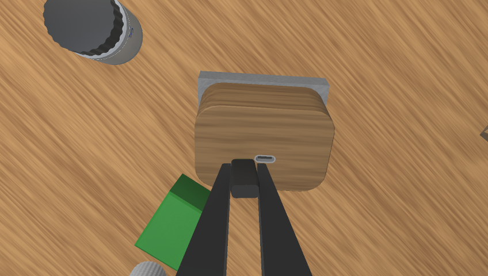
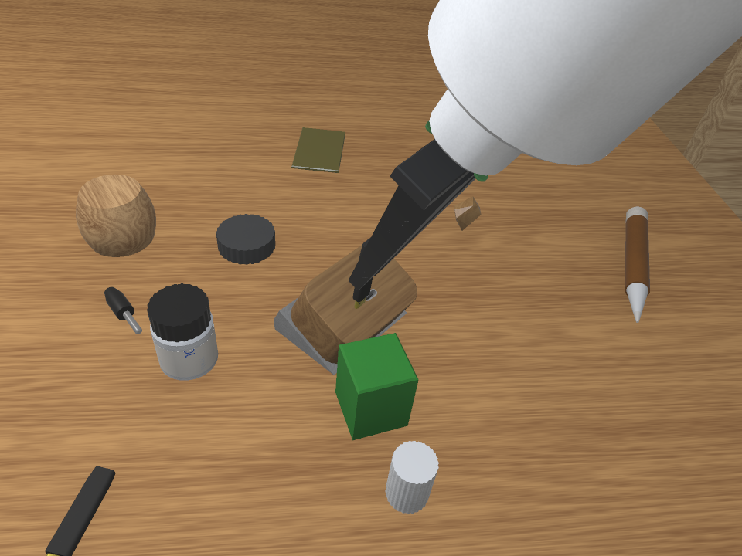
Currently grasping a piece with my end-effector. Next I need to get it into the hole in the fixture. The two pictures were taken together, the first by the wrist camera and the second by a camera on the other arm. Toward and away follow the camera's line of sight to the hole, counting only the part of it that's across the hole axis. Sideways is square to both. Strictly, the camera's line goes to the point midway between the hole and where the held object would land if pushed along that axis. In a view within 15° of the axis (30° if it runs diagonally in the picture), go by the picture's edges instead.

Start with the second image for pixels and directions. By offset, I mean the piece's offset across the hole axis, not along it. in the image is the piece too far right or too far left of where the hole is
too far left
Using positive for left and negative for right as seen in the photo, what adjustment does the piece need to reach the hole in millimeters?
-1 mm
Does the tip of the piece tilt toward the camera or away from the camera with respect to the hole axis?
toward
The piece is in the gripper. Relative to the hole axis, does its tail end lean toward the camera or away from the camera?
away
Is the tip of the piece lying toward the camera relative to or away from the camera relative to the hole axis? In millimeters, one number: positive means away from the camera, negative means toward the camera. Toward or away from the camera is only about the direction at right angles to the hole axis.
-11
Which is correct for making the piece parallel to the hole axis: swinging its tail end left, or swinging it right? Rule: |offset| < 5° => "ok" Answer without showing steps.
right
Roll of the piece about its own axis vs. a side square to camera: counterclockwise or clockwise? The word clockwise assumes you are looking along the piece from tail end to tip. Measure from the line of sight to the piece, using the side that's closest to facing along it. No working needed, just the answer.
clockwise
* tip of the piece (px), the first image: (242, 160)
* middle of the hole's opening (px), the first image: (264, 159)
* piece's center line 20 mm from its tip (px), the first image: (243, 171)
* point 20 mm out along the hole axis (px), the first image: (267, 184)
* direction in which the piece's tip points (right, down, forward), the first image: [-0.02, -0.16, 0.99]
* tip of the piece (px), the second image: (359, 304)
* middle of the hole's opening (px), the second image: (370, 294)
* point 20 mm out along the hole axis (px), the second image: (384, 278)
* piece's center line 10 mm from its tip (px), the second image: (361, 292)
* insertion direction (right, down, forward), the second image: [-0.39, 0.46, 0.80]
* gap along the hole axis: 1 mm
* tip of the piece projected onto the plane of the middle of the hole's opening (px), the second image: (358, 305)
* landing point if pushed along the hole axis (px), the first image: (242, 159)
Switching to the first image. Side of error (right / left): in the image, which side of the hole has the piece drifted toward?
Left
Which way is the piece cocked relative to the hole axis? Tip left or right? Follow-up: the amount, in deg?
left, 2°
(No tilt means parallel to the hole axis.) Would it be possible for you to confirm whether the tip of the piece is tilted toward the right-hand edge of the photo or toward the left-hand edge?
It is tilted toward the left-hand edge.
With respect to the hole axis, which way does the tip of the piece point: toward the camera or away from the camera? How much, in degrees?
away, 20°
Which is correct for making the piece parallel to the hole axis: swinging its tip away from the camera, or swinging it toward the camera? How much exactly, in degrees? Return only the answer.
toward, 20°
